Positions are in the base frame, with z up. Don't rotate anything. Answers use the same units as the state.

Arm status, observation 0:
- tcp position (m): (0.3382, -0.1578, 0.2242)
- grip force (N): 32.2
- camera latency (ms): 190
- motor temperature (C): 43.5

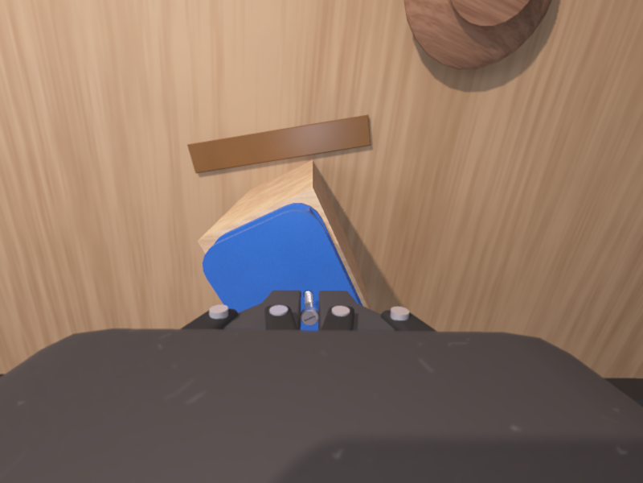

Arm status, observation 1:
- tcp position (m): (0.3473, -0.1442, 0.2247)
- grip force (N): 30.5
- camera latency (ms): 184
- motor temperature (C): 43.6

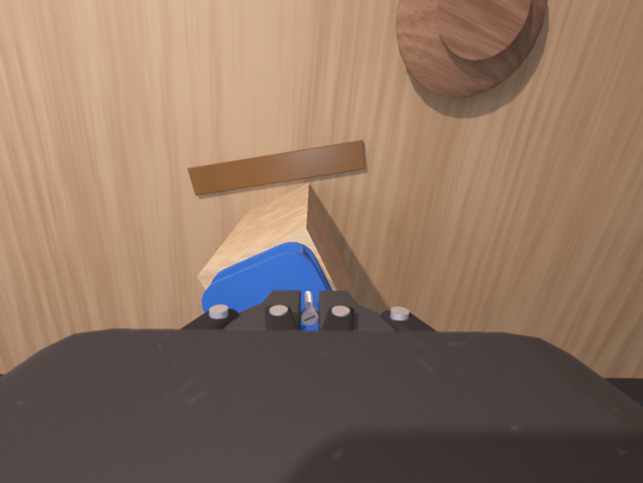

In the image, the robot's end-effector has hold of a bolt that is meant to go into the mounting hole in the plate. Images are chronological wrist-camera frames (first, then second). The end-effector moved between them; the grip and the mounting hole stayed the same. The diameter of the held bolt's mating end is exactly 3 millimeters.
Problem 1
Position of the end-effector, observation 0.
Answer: (0.3382, -0.1578, 0.2242)

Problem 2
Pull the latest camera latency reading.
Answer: 184 ms
